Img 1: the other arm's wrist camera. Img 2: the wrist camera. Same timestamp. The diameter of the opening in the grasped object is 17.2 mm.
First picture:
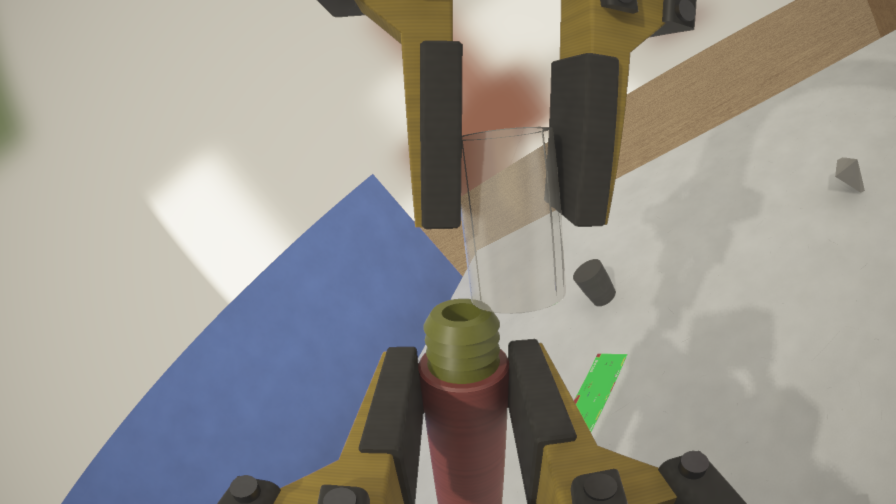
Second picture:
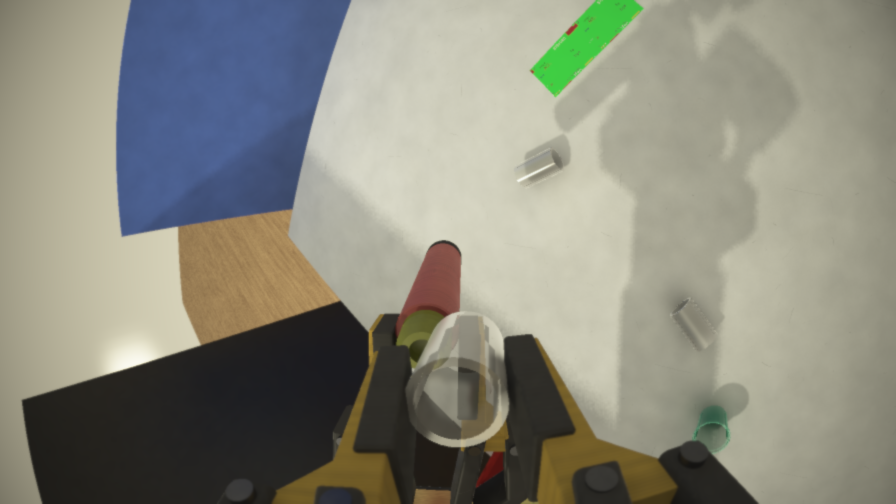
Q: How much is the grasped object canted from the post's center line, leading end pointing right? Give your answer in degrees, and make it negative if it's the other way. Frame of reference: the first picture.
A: +4

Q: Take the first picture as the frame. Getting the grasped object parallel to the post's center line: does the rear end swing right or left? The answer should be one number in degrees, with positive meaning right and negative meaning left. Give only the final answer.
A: +4

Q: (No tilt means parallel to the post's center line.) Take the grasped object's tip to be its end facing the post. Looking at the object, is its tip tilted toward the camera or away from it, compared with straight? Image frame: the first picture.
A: toward

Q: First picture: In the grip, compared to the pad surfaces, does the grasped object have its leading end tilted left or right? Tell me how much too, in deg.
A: Right, 7°

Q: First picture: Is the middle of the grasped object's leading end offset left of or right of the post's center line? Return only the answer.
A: Right

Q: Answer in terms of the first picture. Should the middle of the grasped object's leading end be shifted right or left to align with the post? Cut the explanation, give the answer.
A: Left

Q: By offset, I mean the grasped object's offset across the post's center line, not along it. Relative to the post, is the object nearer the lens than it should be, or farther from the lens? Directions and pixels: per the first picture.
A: Farther

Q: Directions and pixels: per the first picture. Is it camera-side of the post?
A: No.

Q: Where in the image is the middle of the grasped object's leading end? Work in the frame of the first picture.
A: (518, 295)

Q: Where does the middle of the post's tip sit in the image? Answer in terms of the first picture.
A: (461, 311)

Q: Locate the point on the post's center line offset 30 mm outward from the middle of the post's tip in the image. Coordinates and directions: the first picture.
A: (453, 170)

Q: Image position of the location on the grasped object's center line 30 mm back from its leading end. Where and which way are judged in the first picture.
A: (505, 158)

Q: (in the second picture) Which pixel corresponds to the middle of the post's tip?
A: (422, 351)

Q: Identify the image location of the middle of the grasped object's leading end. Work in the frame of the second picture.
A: (466, 346)

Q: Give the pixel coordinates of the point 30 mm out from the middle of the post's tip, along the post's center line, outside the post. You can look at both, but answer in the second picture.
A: (409, 412)

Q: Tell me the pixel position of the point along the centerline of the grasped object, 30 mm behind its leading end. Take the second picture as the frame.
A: (457, 393)

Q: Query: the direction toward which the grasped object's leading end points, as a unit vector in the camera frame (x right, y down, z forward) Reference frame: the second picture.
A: [0.11, -0.10, 0.99]

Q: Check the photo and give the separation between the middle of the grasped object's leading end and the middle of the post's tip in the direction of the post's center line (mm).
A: 1.6 mm

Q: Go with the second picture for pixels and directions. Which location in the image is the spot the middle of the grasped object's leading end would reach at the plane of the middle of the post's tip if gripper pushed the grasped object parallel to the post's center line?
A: (466, 343)

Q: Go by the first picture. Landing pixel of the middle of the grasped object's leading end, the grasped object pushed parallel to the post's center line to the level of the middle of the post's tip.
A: (518, 301)
